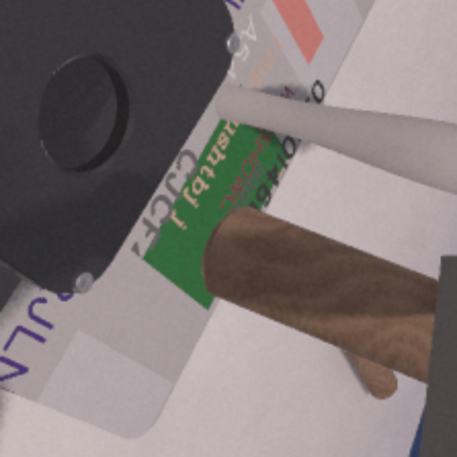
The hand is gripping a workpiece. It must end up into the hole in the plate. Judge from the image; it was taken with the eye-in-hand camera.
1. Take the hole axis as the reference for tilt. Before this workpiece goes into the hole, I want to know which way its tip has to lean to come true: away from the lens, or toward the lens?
Away from the lens
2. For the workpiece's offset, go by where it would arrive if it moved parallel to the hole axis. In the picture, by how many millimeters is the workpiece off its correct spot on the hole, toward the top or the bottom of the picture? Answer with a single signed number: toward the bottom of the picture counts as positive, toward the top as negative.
+17.5 mm
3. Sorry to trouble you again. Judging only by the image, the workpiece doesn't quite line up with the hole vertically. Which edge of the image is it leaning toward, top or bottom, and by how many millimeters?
Bottom, 17.5 mm
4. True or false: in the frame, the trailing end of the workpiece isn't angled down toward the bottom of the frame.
False
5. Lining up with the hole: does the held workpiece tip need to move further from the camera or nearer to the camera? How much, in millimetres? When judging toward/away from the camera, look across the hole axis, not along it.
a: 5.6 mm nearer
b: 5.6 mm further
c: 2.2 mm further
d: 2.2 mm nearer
a
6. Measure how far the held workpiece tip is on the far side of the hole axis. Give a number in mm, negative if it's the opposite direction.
5.6
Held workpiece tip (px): (224, 247)
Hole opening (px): (90, 116)
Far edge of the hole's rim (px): (129, 130)
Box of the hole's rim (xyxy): [42, 57, 132, 173]
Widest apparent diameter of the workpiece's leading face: 75 px
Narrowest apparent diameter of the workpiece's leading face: 34 px
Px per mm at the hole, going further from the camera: 3.8
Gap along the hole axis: 35.1 mm
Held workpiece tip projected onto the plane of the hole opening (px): (85, 204)
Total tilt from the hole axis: 8 degrees
